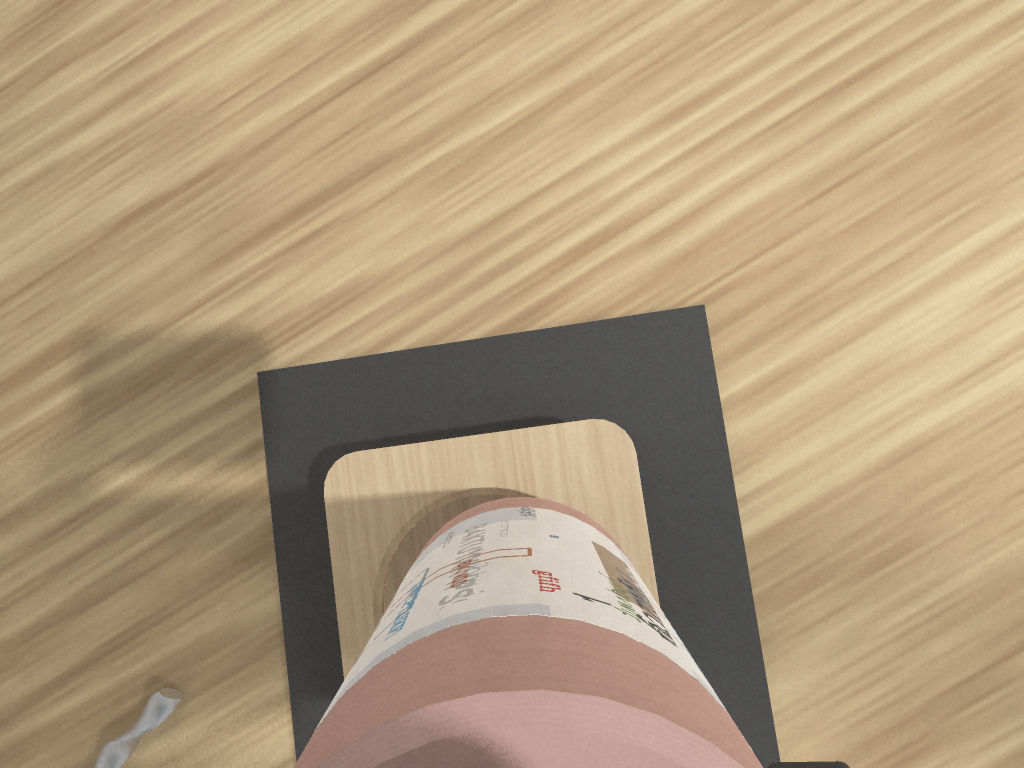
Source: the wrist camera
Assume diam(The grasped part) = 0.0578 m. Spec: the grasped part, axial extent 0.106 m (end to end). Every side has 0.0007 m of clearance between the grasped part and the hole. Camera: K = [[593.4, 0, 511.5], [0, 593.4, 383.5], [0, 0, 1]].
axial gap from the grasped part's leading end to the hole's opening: 13 mm
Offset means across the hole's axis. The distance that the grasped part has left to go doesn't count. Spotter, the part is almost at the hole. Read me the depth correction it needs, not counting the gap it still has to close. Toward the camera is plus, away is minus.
-5 mm
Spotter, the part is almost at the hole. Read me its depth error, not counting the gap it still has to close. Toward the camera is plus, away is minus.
+5 mm
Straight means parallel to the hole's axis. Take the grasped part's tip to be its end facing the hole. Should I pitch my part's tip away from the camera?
Yes.
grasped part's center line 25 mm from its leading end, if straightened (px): (512, 655)
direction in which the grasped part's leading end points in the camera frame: [0.01, 0.01, 1.00]
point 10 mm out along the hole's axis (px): (483, 620)
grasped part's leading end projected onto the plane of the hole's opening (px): (525, 599)
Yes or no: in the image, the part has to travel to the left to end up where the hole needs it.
Yes
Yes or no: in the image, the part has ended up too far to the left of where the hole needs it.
No
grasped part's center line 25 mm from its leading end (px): (523, 663)
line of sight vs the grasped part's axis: 21 degrees
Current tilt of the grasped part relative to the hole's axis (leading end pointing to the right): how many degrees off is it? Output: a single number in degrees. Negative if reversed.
-6
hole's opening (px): (489, 608)
